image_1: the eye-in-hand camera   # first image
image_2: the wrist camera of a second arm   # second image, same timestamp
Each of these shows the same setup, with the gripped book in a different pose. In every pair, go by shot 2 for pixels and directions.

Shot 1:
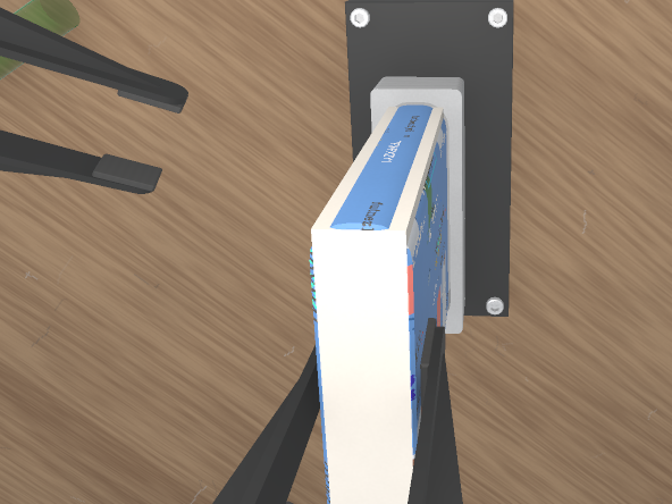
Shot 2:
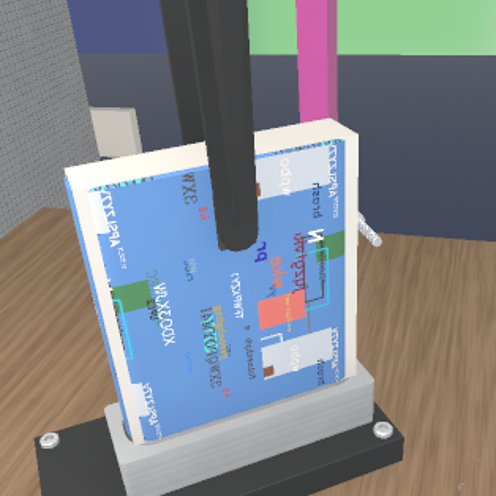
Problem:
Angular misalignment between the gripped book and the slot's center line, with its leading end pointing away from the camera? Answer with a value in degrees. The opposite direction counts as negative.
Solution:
0.0
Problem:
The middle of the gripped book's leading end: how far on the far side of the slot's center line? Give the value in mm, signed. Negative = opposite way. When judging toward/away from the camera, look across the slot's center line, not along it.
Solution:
0.0
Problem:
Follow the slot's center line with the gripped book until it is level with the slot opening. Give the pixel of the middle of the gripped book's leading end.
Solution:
(240, 394)

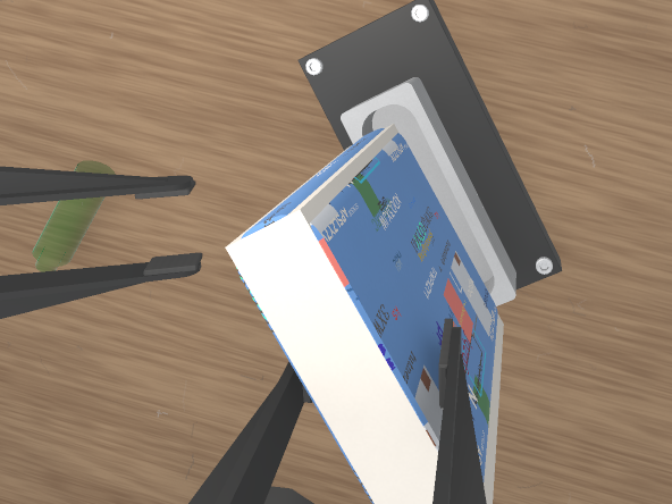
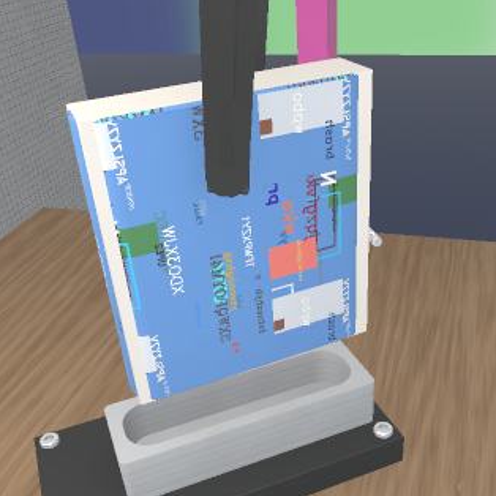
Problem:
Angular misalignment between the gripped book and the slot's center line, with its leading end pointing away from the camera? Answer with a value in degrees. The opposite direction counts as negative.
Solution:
0.0
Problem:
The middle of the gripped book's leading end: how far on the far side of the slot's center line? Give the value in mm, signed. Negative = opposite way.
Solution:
+1.1
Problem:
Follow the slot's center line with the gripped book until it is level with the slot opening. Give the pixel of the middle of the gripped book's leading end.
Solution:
(252, 390)
